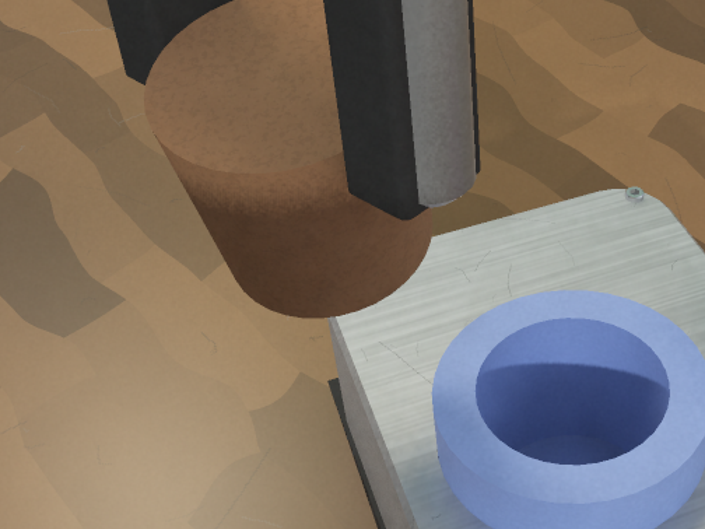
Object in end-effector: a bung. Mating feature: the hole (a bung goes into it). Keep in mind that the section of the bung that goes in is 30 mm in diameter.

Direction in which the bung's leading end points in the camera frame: [0.06, 0.64, 0.76]
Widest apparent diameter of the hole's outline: 194 px
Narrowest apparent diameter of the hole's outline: 146 px
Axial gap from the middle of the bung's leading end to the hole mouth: 33.3 mm
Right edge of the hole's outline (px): (667, 377)
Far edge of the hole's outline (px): (560, 318)

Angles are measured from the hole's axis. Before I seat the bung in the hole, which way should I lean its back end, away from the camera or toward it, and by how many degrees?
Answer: Away from the camera, by 10.4 degrees.
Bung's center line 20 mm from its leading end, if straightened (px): (310, 114)
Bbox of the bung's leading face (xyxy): [228, 158, 432, 318]
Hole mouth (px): (572, 386)
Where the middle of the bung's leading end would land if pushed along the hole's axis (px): (358, 395)
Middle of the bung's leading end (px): (331, 233)

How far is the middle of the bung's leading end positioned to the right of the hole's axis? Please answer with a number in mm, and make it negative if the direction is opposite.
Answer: -33.5

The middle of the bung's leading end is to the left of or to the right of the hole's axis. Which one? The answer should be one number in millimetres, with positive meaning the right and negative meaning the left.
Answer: -33.5
